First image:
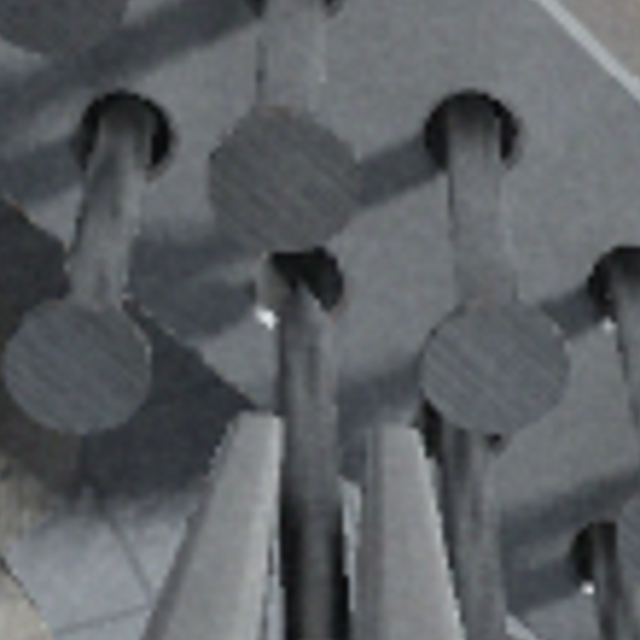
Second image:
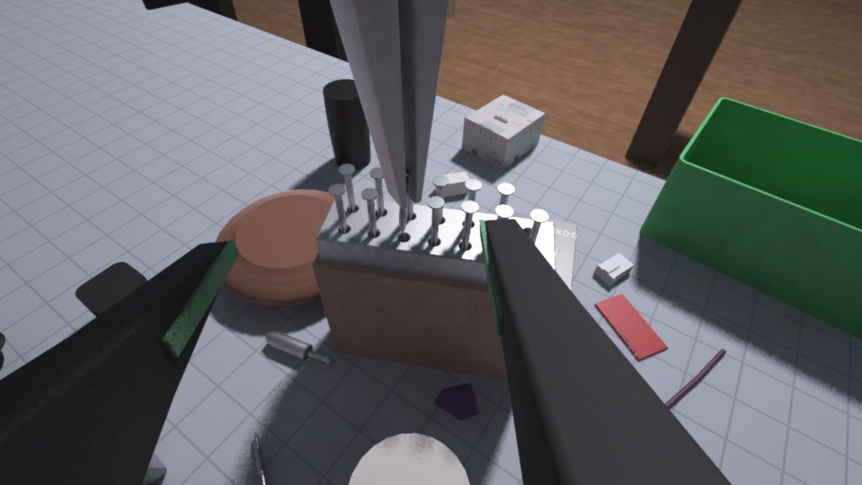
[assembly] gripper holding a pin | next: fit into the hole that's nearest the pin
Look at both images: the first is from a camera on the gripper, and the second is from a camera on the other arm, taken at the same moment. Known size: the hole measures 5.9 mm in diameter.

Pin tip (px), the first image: (299, 282)
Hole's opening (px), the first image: (298, 288)
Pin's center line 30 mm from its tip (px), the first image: (314, 583)
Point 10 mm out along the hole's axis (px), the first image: (295, 373)
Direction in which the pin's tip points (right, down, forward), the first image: [-0.04, -0.49, 0.87]
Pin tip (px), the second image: (402, 233)
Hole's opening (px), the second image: (403, 237)
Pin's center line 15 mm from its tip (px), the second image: (402, 211)
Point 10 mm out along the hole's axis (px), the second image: (403, 223)
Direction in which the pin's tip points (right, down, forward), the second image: [-0.06, 0.69, 0.72]
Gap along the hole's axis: 1.6 mm
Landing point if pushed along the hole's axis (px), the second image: (402, 235)
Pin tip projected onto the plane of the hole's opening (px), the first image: (300, 270)

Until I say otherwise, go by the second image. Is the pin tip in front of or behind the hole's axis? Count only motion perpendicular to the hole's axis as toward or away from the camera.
Behind

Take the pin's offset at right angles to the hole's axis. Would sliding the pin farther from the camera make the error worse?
Yes

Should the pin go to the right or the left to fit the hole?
It should go to the right.

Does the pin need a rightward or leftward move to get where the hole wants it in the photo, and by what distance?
Rightward, 0.6 mm
